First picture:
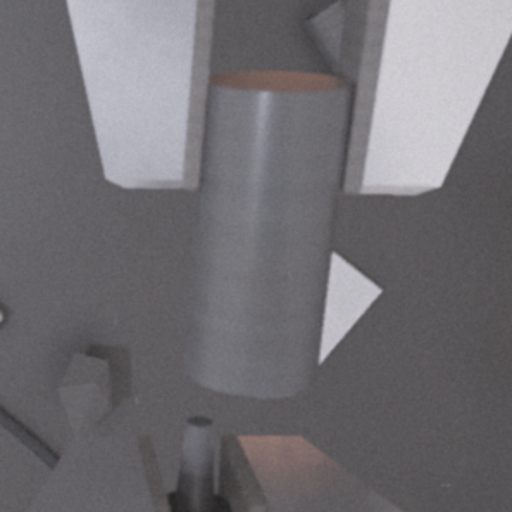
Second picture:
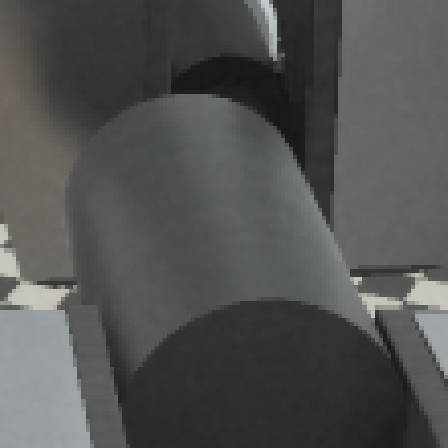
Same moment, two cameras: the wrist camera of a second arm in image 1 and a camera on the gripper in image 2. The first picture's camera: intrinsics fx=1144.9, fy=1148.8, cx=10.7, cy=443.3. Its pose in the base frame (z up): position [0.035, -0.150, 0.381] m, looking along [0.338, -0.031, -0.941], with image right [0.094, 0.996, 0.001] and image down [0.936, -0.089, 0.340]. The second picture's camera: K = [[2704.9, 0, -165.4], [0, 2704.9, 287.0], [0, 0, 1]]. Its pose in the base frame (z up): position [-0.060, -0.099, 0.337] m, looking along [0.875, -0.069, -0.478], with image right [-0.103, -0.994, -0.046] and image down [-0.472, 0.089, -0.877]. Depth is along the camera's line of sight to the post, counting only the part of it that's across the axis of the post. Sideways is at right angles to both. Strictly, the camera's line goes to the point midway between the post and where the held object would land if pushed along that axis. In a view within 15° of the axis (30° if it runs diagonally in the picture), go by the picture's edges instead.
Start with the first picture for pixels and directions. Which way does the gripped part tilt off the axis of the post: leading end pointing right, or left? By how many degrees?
0°
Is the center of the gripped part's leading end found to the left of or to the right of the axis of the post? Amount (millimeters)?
right, 4.7 mm
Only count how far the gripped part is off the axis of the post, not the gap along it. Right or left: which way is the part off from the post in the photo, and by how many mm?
Right, 4.7 mm
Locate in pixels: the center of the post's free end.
(199, 421)
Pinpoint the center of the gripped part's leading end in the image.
(250, 373)
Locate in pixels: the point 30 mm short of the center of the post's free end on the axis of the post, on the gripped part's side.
(220, 124)
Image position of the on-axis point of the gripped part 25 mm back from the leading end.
(274, 119)
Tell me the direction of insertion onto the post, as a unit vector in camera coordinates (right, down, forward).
[0.01, 0.90, 0.44]
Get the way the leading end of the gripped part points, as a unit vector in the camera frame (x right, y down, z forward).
[0.00, 0.90, 0.43]
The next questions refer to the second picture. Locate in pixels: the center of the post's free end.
(253, 174)
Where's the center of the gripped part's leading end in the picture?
(182, 205)
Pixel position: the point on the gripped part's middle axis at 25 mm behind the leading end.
(251, 402)
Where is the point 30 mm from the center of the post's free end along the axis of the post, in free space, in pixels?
(356, 394)
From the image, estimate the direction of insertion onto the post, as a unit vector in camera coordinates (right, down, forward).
[-0.02, -0.38, 0.93]
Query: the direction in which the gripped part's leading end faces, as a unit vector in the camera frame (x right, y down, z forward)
[-0.01, -0.39, 0.92]
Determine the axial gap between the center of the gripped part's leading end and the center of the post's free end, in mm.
5.4 mm
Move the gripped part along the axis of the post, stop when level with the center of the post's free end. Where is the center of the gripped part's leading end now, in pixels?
(169, 172)
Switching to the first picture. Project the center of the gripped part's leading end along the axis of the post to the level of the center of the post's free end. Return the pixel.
(246, 422)
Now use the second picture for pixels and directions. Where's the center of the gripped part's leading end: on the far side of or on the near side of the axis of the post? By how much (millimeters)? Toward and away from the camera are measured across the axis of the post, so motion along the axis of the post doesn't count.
near side, 2.1 mm
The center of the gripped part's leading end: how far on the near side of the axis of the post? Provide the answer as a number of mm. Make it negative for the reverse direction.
2.1
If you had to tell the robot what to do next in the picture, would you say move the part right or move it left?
I'd say move it right.
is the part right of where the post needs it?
no
